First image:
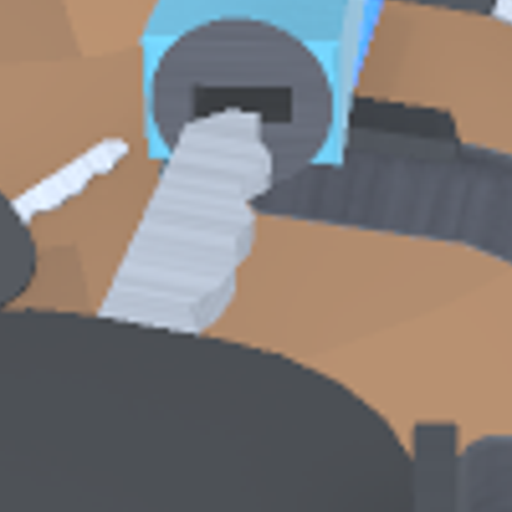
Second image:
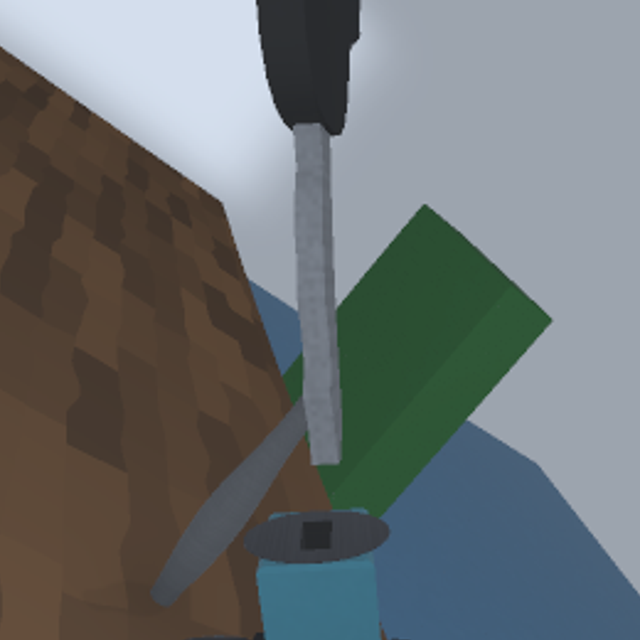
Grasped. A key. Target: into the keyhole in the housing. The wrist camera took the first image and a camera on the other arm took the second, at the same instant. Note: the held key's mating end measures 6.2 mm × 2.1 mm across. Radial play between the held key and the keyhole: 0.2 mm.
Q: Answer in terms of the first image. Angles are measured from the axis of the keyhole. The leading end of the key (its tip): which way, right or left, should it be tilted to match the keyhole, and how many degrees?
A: Left, 3°
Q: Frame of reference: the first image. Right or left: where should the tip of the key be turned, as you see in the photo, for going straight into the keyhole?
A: left
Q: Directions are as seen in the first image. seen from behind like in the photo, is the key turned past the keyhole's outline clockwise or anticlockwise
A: clockwise
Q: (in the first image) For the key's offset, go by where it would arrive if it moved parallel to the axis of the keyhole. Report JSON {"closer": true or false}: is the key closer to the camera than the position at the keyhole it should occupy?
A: {"closer": true}
